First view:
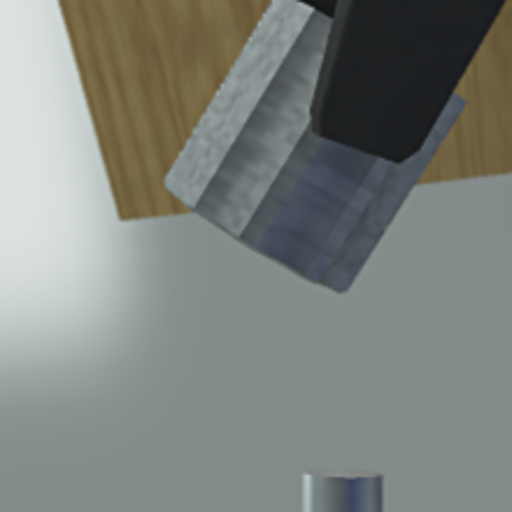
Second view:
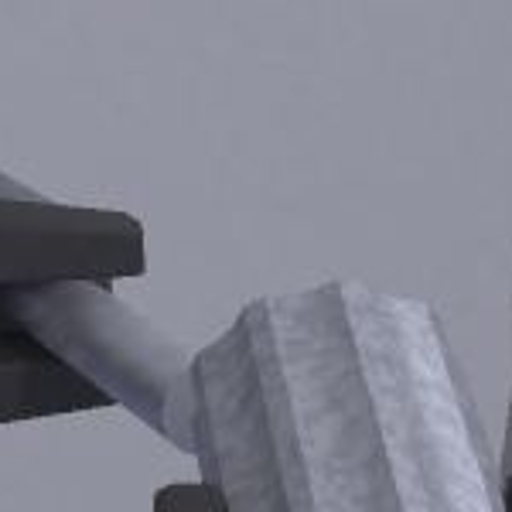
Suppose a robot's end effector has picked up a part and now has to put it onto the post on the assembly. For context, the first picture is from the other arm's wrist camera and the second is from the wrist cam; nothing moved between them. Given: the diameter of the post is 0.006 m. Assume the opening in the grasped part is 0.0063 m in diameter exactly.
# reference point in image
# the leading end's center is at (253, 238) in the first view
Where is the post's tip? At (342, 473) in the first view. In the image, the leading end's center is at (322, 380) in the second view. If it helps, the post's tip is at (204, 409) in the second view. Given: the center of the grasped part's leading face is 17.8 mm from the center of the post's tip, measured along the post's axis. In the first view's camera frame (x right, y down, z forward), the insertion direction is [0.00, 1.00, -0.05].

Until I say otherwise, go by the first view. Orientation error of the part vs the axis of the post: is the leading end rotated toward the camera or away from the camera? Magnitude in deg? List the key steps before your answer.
If it were straight, the part would be seen about 92° from end-on
It's seen about 84° from end-on
Its tail end leans 92 - 84 = 8° toward the camera, so its leading end points away from the camera
So: Away, 8°
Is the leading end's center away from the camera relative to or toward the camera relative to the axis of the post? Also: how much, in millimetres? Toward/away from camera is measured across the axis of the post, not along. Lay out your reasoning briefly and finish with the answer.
The first view: leading end at (253, 238), post at (342, 473)
The second view: leading end at (322, 380), post at (204, 409)
Let g be the gap along the axis, d the offset away from the first view's camera, and s the offset to the right in the first view
s ≈ -6.5 mm
In the first view it looks 17.5 mm out along the axis: 0.99 g + 0.11 d = 17.5
In the second view it looks 4.8 mm out along the axis: 0.47 g + 0.79 d + 0.39 s = 4.8
Solving: g = 17.8 mm, d = -1.3 mm
So: Toward, 1.3 mm
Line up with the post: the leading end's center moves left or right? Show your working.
Leading end at (253, 238), post at (342, 473)
Gap along the axis ≈ 17.8 mm
Pushed straight on, it lands at (254, 473)
Its miss has a component of 87.5 px left
Scale that way ≈ 13.4 px/mm
Offset = 87.5 / 13.4 = 6.5 mm
So: Right
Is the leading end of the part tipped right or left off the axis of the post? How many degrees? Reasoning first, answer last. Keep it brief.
Leading end at (253, 238)
10 mm back along its center line: (323, 125)
If it were straight, that would be at (252, 108)
The difference has a component of 70.5 px right
At about 13.36 px/mm, that's 70.5 / 13.36 = 5.3 mm
Its tail end leans asin(5.3 / 10) = 32° that way, so its leading end points left
So: Left, 32°
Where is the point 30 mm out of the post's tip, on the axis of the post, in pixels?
(338, 80)
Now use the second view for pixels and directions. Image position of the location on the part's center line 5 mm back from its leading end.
(340, 447)
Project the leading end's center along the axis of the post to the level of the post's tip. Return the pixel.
(201, 308)
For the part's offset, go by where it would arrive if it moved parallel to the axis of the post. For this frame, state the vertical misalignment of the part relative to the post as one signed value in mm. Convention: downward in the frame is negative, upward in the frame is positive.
+6.7 mm
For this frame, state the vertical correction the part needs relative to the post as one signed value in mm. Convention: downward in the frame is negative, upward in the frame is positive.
-6.7 mm
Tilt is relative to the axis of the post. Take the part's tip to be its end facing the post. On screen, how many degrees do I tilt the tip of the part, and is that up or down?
30°, down
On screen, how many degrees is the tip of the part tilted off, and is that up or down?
30°, up
